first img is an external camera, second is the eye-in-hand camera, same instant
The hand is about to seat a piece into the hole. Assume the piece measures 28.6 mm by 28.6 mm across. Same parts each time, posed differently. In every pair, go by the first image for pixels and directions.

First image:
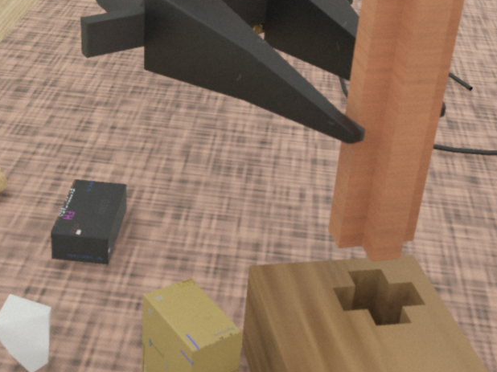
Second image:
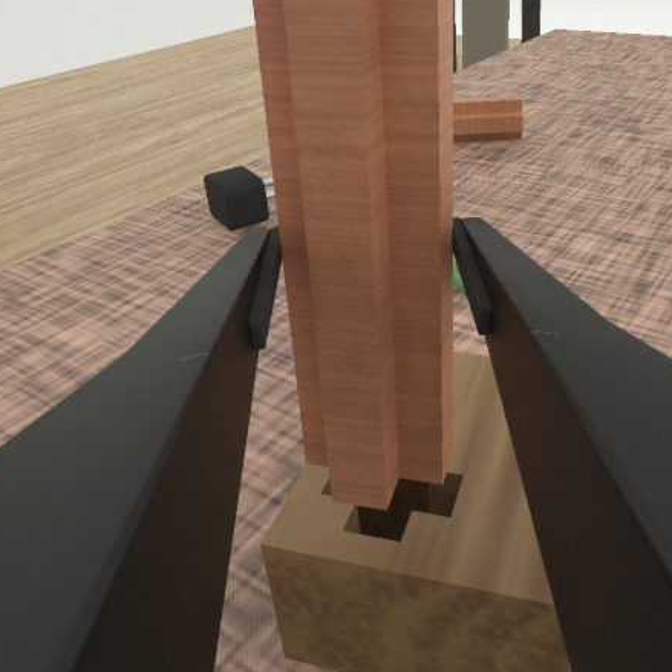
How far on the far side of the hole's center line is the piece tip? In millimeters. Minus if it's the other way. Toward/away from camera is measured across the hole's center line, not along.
9.0

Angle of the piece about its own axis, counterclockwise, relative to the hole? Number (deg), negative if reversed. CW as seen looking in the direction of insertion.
2.2
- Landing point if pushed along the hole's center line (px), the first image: [362, 277]

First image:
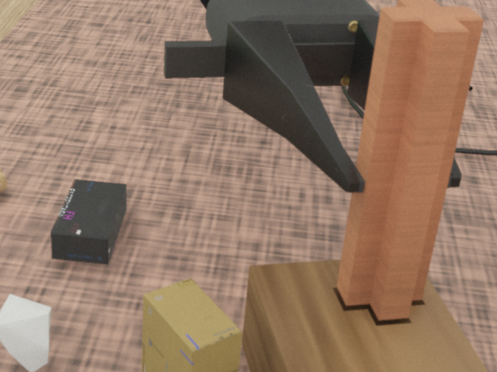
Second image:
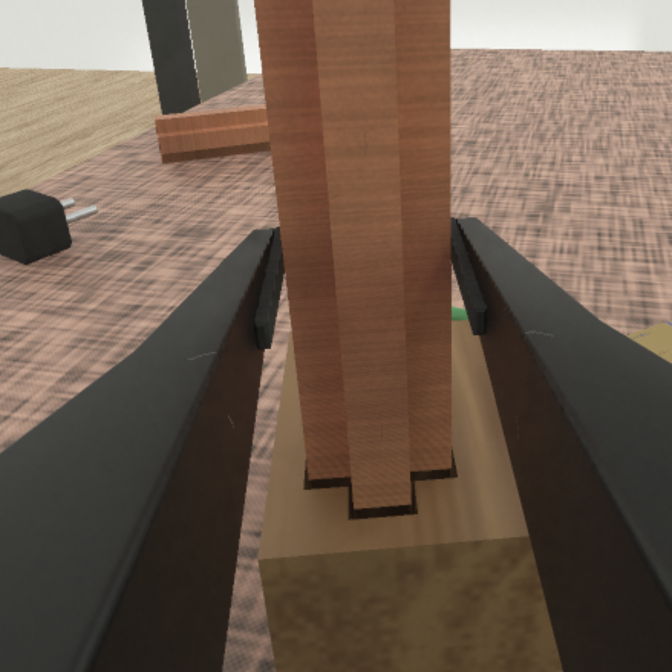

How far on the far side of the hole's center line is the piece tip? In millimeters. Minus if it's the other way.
0.0

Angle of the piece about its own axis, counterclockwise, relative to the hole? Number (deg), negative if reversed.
0.0
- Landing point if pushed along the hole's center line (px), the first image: [378, 296]

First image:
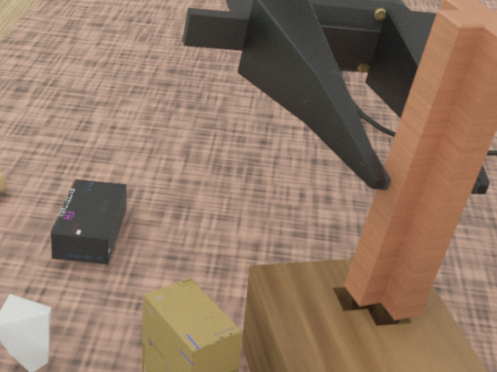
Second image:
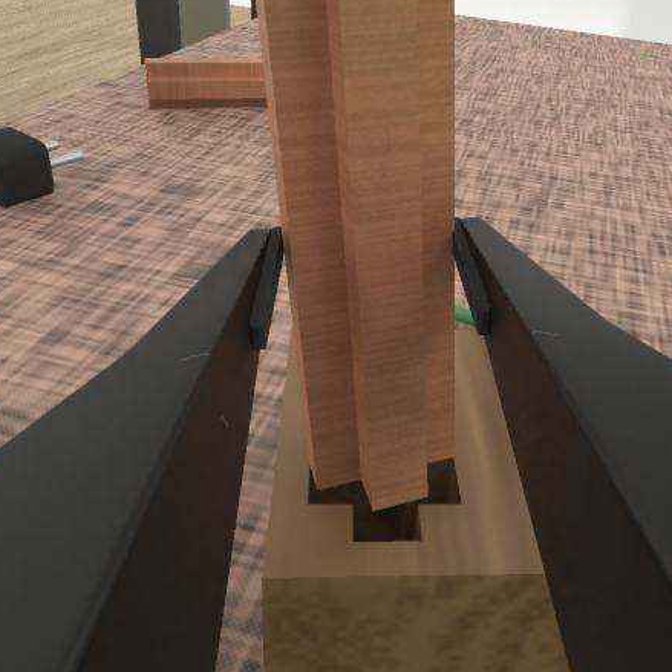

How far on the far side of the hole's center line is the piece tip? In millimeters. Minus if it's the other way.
-1.5

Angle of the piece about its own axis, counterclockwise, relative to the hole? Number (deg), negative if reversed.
13.1
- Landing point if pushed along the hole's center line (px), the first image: [382, 299]

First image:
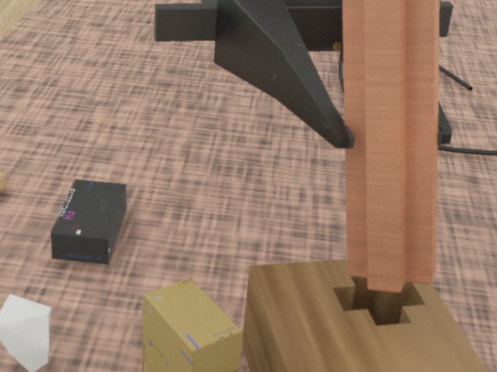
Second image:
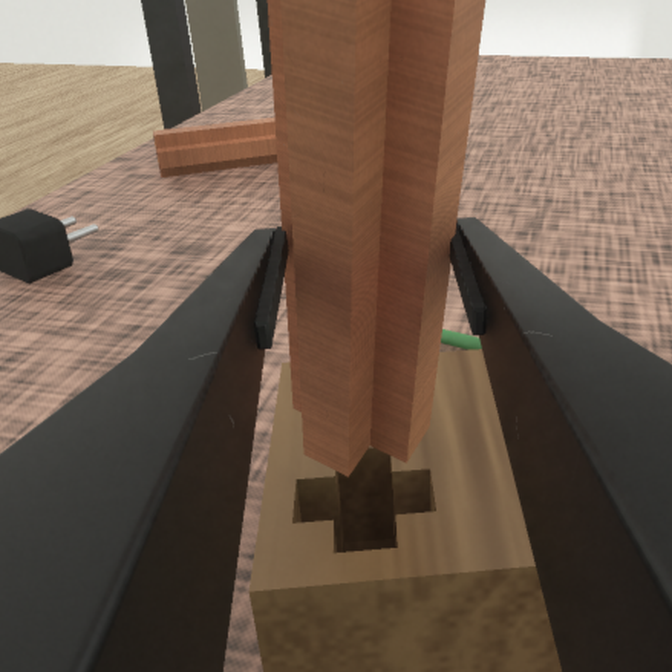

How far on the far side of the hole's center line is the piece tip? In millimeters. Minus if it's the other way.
-6.6

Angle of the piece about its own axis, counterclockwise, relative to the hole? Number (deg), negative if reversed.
-31.8
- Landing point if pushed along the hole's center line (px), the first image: [384, 309]

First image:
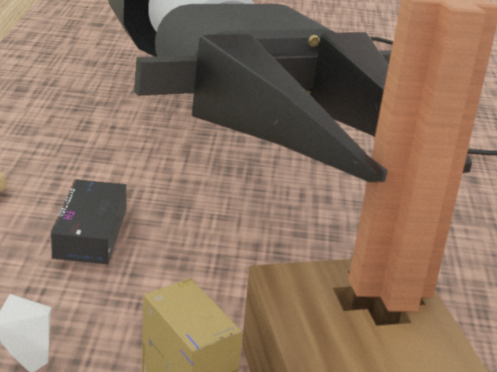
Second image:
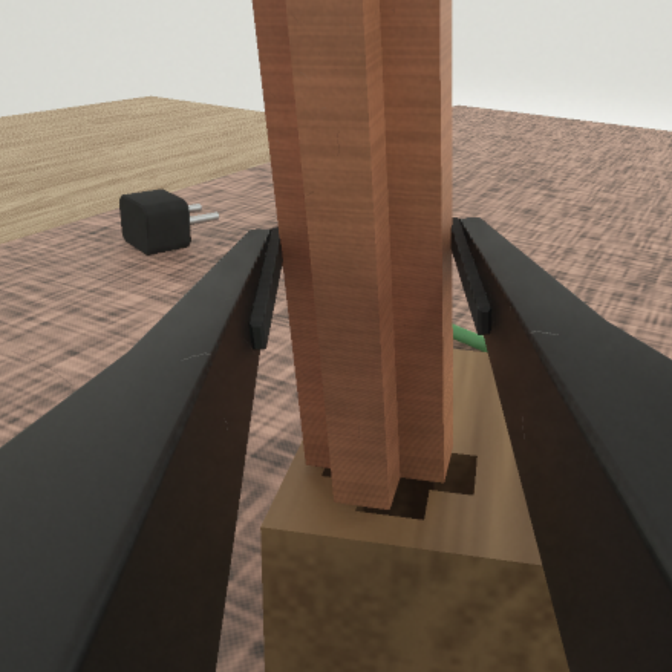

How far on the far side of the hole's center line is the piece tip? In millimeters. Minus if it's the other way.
2.7

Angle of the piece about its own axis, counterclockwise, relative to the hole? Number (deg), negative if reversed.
-4.2
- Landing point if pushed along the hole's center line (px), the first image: [389, 293]

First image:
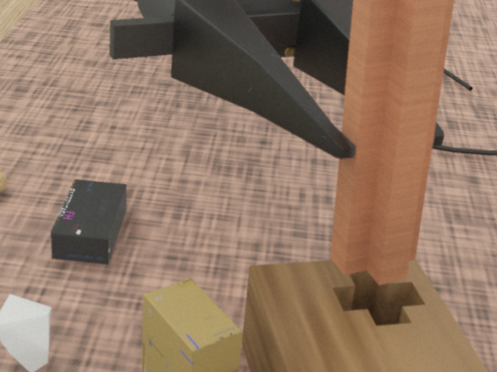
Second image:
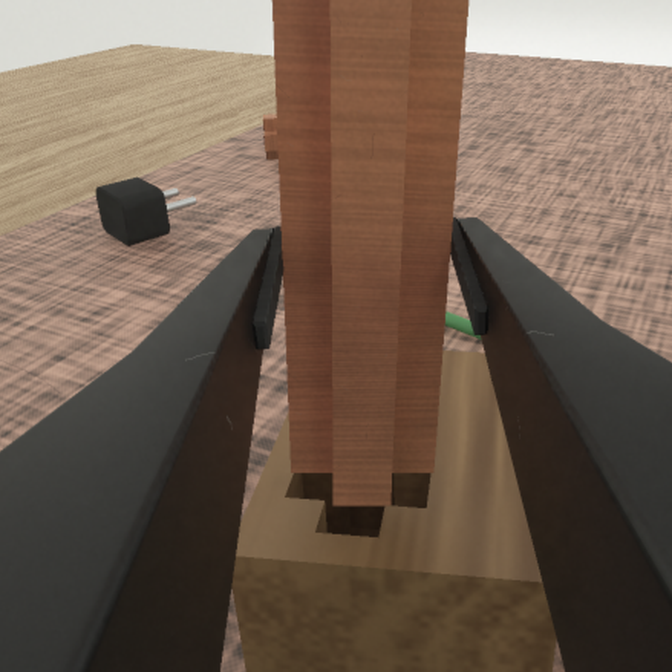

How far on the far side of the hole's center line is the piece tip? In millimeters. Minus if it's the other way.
4.2

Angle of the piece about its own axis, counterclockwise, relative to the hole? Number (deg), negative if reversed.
9.2
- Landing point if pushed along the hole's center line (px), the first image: [367, 286]
